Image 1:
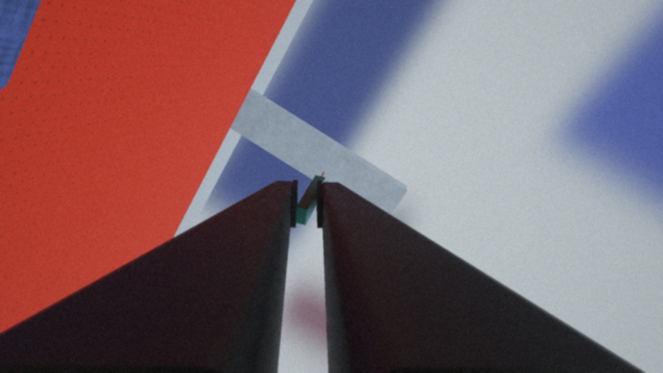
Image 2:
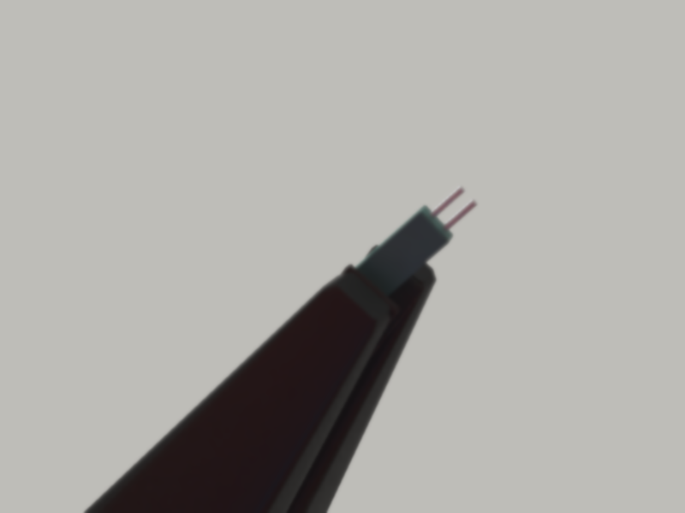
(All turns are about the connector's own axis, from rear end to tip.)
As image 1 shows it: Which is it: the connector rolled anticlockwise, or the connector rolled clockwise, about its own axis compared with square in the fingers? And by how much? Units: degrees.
7 deg clockwise
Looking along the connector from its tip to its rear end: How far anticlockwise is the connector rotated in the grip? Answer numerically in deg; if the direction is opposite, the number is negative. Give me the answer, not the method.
+7
